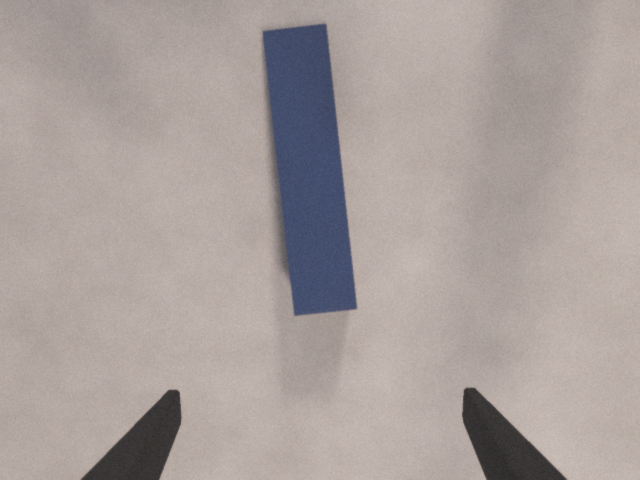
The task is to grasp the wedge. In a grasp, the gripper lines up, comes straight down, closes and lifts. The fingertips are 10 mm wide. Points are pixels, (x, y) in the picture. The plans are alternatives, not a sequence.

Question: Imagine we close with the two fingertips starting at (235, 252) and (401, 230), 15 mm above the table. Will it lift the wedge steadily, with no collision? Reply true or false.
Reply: true

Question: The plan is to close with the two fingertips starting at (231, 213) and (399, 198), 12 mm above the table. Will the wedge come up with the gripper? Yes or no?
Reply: Yes

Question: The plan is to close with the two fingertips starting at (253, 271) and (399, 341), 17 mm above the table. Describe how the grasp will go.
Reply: It slips out as the fingers close.

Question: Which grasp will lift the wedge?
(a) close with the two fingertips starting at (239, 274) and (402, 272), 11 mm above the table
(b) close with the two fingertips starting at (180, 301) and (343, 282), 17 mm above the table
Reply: (a)

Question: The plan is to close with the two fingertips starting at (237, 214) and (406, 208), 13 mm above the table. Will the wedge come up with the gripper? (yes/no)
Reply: yes

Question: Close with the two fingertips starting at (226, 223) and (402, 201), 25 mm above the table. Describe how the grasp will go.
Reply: The fingers miss it, and close on air.
